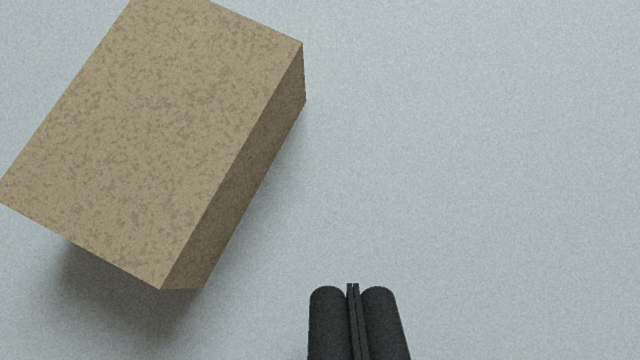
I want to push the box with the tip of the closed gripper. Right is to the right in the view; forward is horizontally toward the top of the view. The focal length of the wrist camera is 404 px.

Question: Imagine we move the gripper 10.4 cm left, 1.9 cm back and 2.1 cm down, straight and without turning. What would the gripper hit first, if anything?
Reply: Nothing

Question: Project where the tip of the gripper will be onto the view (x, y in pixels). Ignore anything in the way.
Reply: (41, 358)

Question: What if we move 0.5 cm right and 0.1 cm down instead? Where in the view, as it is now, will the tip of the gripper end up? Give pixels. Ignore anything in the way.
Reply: (369, 300)

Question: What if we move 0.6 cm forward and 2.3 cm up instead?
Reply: (358, 278)
